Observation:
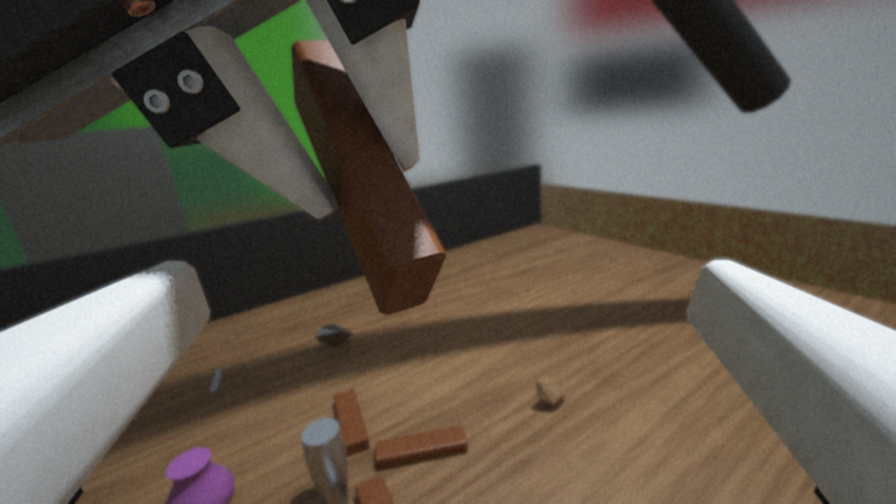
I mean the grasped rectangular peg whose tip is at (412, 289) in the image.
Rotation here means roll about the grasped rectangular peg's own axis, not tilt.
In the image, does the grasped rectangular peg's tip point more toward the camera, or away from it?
toward
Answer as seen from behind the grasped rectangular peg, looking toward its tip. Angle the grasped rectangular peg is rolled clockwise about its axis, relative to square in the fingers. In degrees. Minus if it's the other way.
-31
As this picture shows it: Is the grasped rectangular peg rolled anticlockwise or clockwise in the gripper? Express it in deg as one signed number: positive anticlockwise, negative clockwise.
-31
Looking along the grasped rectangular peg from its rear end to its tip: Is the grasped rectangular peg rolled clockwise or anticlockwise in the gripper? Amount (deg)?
anticlockwise, 31°
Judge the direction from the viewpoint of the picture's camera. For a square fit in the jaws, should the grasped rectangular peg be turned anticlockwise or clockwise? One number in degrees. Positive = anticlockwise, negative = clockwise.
31
